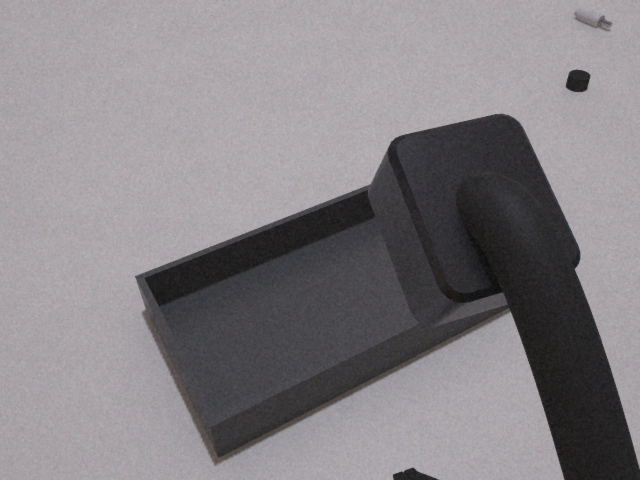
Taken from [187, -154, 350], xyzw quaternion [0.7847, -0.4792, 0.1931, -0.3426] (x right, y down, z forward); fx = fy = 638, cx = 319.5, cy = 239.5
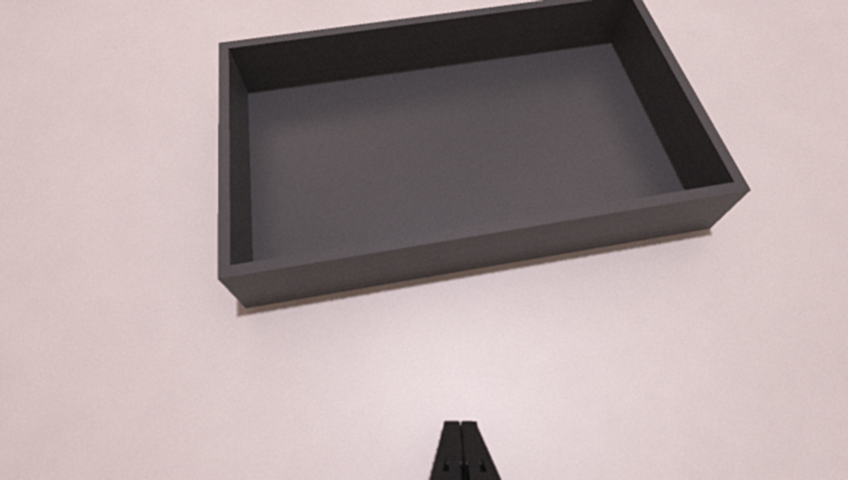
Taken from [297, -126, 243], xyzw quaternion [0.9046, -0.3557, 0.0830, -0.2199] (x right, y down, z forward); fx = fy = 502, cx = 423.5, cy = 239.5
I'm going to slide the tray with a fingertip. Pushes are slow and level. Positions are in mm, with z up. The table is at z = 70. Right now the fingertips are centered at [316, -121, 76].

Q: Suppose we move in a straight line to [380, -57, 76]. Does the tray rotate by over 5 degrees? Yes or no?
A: No

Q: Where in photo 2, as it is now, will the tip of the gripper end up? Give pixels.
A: [460, 191]

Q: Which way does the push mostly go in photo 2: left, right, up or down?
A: up
